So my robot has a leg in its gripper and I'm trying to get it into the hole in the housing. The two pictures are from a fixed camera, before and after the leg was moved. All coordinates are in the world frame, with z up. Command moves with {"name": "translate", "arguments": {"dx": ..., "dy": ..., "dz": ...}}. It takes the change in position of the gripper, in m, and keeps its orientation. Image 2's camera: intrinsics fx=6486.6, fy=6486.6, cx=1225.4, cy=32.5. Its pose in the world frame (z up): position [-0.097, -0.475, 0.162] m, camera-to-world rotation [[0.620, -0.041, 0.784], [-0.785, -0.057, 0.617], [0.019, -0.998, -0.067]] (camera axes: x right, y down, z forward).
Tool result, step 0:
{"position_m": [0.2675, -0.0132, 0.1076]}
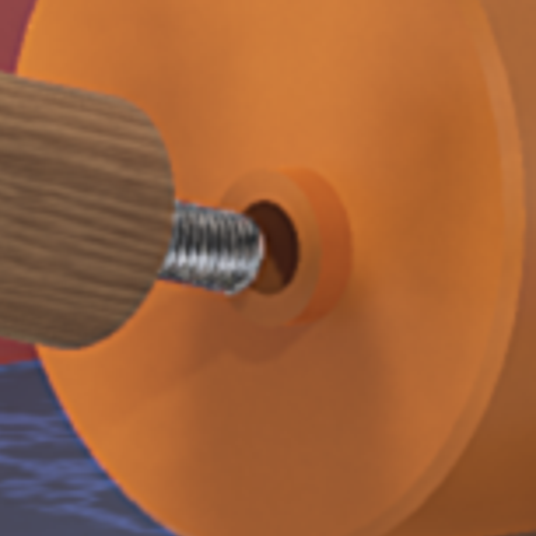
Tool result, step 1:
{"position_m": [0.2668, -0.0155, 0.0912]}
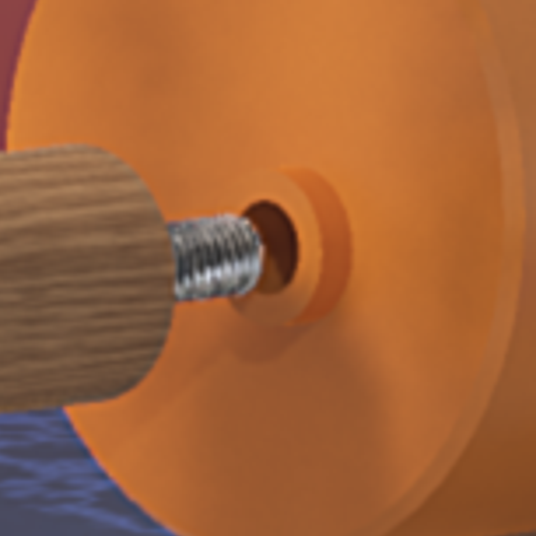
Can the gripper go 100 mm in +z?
{"name": "translate", "arguments": {"dx": 0.0000, "dy": 0.0000, "dz": 0.1000}}
